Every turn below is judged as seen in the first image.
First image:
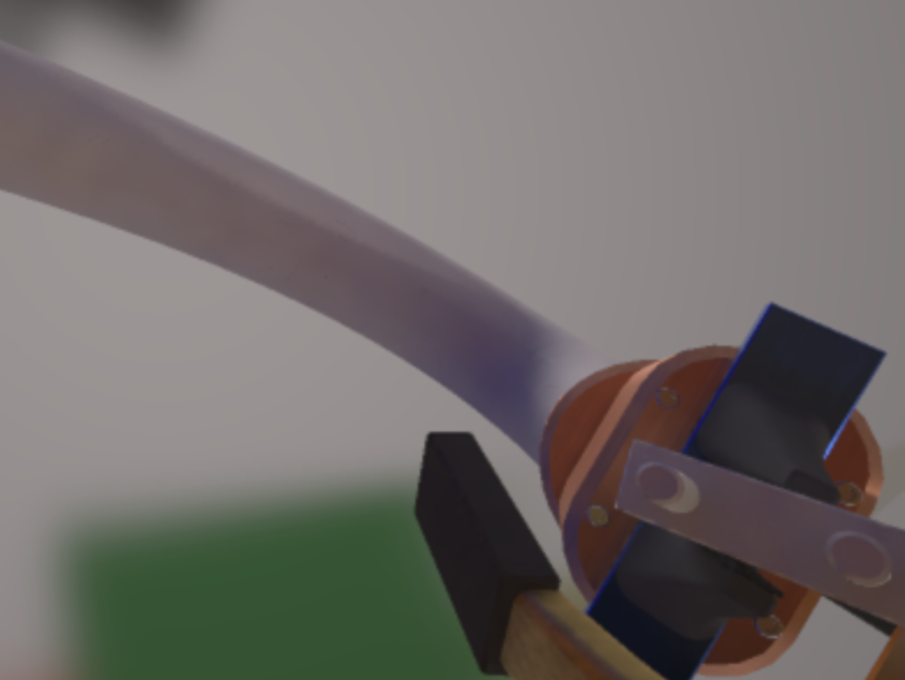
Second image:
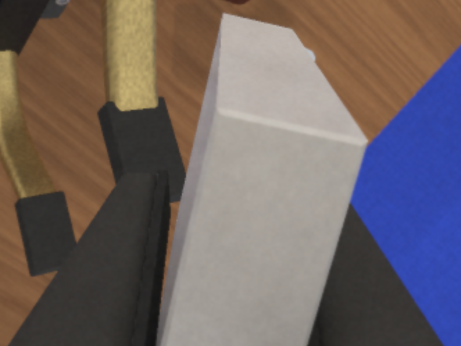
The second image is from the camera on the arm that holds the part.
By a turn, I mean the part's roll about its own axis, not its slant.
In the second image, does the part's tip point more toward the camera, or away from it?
away
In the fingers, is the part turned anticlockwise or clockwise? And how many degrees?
13° anticlockwise
